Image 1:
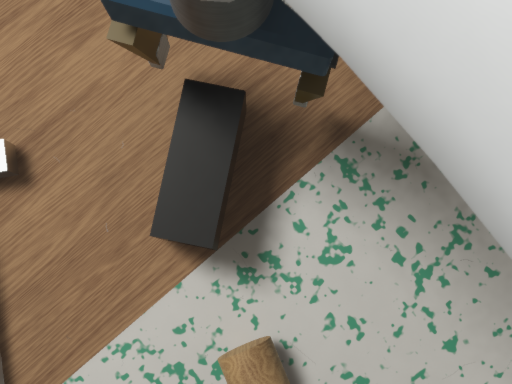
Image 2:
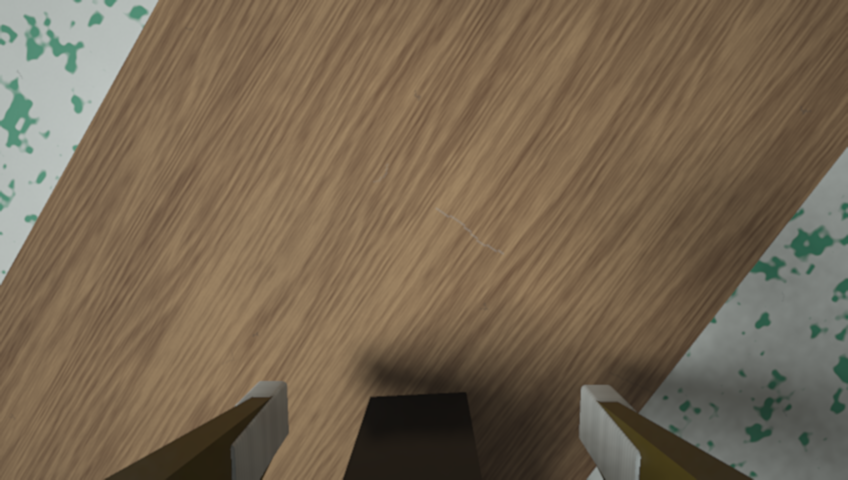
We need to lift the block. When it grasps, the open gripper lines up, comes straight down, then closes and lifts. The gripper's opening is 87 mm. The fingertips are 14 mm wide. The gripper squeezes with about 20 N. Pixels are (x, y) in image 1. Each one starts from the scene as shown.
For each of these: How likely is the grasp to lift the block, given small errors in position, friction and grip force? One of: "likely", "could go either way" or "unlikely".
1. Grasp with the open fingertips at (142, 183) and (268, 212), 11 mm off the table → likely
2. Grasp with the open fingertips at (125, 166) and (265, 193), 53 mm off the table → could go either way
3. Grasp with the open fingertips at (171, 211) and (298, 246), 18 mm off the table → unlikely
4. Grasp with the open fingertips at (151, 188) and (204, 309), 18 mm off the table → unlikely
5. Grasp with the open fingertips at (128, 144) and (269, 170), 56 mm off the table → unlikely
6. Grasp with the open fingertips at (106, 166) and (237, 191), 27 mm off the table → likely
